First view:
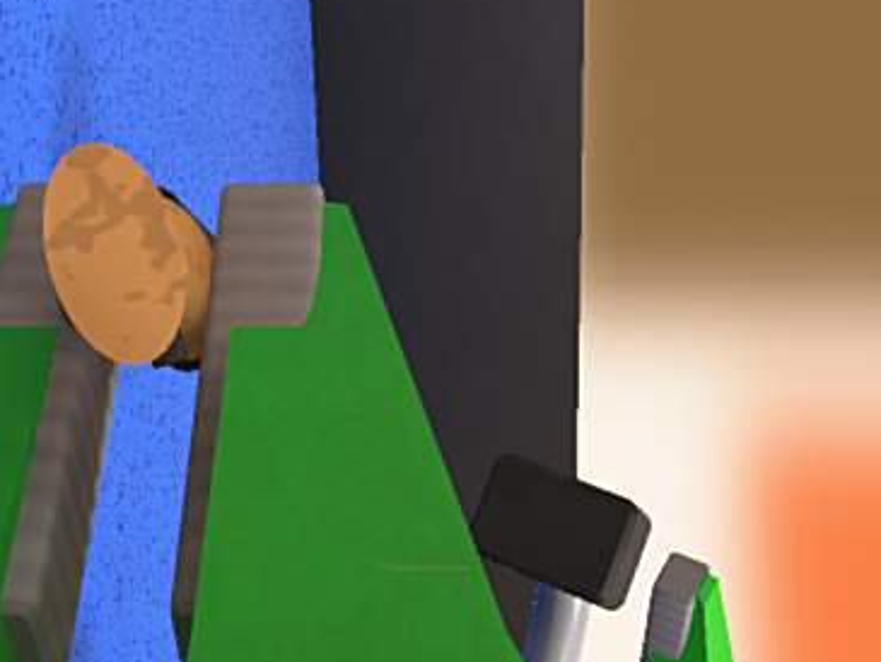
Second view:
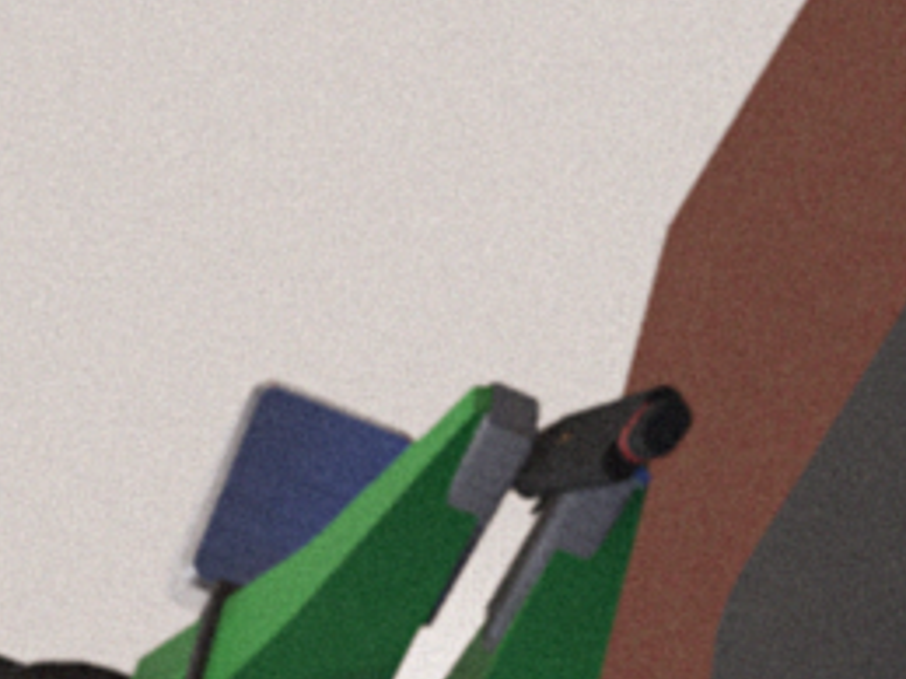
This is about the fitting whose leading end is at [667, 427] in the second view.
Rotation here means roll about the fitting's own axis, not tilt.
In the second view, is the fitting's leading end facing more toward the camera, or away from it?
toward

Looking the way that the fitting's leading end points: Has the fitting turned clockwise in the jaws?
no

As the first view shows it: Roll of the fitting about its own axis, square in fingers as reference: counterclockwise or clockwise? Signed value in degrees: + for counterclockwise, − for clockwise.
17

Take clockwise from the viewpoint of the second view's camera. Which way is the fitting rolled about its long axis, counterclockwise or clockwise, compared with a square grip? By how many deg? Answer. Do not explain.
clockwise, 17°
